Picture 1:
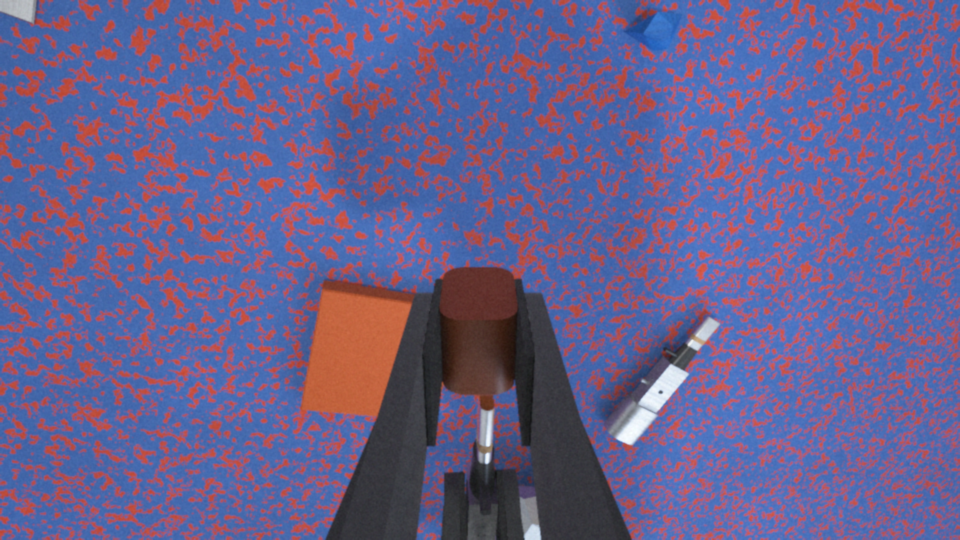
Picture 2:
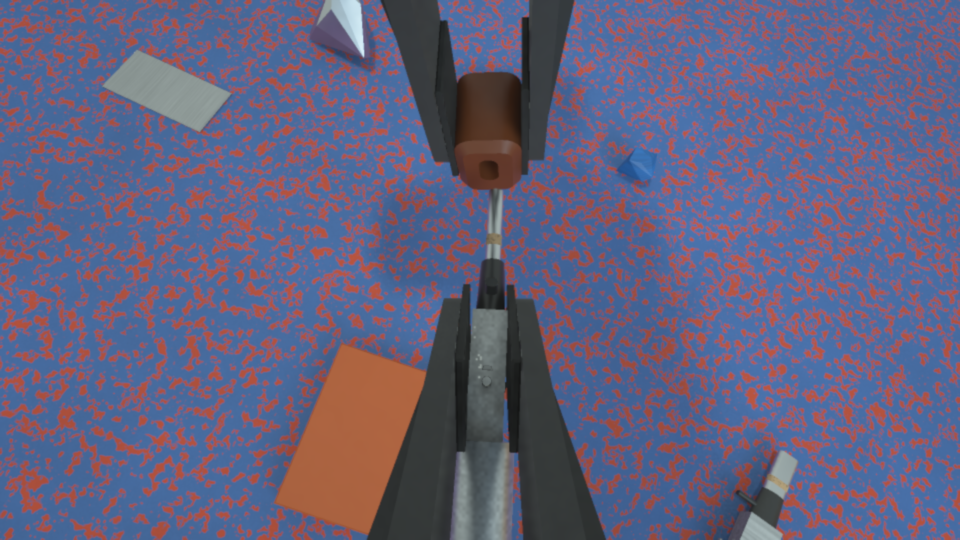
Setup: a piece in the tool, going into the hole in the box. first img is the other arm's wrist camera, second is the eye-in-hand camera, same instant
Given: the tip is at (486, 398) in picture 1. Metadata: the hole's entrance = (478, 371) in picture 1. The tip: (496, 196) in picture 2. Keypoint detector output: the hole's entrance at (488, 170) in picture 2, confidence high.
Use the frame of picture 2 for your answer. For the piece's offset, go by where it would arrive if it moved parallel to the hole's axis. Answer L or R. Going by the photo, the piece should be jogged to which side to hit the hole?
L
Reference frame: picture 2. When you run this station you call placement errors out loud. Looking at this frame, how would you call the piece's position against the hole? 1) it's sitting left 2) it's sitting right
2
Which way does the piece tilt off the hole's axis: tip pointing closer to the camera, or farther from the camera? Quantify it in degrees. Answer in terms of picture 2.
Closer, 1°
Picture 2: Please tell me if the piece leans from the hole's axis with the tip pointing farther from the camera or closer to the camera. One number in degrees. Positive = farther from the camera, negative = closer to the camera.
-1
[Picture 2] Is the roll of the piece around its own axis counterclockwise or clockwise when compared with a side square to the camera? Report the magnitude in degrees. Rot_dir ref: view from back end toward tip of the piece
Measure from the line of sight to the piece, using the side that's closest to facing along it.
0°
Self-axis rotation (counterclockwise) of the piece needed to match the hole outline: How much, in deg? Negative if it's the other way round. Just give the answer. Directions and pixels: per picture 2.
3
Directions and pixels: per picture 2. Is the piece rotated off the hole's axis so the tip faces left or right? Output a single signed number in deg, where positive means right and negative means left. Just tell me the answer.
2
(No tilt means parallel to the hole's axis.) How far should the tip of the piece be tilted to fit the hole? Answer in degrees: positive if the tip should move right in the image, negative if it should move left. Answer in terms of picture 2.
-2°
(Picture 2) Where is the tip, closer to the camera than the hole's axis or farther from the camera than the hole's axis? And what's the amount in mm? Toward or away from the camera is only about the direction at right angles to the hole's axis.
Closer, 0.9 mm
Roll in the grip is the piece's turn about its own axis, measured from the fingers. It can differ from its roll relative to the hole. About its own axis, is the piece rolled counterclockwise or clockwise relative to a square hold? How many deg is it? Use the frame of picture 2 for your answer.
0°
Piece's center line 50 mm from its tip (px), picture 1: (479, 534)
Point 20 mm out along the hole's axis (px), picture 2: (487, 248)
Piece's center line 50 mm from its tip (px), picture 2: (485, 417)
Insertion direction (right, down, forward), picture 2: [0.02, -0.95, 0.32]
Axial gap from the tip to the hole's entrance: 7.2 mm
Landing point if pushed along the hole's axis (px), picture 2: (496, 168)
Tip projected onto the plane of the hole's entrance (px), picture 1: (486, 373)
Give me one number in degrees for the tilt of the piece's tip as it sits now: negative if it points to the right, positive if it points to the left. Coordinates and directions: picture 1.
-2°
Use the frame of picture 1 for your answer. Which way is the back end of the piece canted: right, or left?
It's canted left.
